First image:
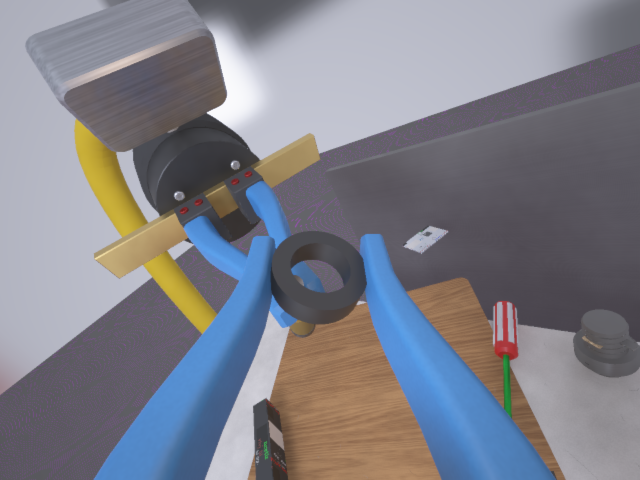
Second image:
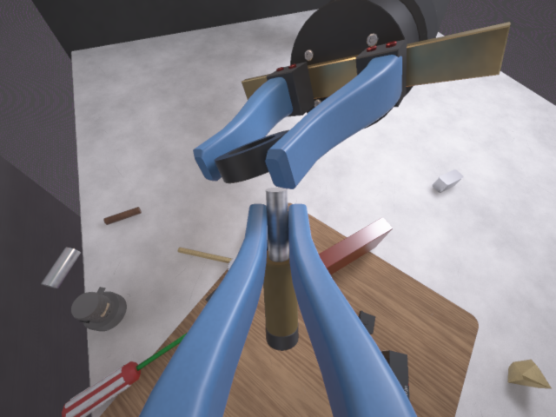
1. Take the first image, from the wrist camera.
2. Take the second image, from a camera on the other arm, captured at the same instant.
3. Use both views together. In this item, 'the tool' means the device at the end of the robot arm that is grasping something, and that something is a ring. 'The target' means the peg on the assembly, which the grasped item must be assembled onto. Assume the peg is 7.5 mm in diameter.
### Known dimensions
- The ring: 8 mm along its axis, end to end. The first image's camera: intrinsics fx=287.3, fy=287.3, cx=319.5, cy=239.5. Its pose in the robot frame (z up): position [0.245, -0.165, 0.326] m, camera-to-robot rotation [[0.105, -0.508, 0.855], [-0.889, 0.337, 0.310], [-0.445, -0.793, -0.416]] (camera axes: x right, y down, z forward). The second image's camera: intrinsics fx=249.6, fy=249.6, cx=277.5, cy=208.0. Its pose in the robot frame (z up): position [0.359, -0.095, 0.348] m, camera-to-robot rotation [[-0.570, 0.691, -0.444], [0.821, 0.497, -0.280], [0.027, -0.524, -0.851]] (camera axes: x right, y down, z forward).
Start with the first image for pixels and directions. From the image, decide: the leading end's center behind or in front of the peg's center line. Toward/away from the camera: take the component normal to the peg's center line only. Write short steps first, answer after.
The first image: leading end at (315, 282), peg at (292, 285)
The second image: leading end at (260, 167), peg at (276, 189)
Let g be the gap along the axis, d the offset away from the first image's camera, and s the offset to the right in the first image
s ≈ 7.4 mm
In the first image it looks -1.0 mm out along the axis: 0.34 g + 0.94 d - 0.11 s = -1.0
In the second image it looks 8.2 mm out along the axis: 0.98 g - 0.18 d + 0.09 s = 8.2
Solving: g = 7.2 mm, d = -2.8 mm
Answer: In front

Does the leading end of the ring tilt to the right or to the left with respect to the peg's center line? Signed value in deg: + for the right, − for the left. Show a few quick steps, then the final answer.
Leading end at (315, 282)
10 mm back along its center line: (322, 262)
If it were straight, that would be at (315, 270)
The difference has a component of 8.6 px to the right
At about 3.59 px/mm, that's 8.6 / 3.59 = 2.4 mm
Its tail end leans asin(2.4 / 10) = 14° that way, so its leading end points to the left
Answer: -14

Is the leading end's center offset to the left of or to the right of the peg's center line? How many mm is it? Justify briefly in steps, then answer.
Leading end at (315, 282), peg at (292, 285)
Gap along the axis ≈ 7.1 mm
Pushed straight on, it lands at (316, 289)
Its miss has a component of 22.7 px to the right
Scale that way ≈ 3.05 px/mm
Offset = 22.7 / 3.05 = 7.4 mm
Answer: Right, 7.4 mm

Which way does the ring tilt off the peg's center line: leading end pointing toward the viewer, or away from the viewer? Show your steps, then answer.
Leading end at (315, 282)
10 mm back along its center line: (322, 262)
If it were straight, that would be at (315, 270)
The difference has a component of 7.2 px away from the viewer
At about 3.34 px/mm, that's 7.2 / 3.34 = 2.2 mm
Its tail end leans asin(2.2 / 10) = 13° that way, so its leading end points toward the viewer
Answer: Toward
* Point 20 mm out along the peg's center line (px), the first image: (285, 261)
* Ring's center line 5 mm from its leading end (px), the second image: (255, 153)
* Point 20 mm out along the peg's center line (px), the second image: (274, 127)
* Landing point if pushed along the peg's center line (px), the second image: (261, 186)

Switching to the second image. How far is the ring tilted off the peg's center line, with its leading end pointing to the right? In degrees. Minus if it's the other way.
18

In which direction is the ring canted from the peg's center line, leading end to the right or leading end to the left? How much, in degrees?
Right, 18°
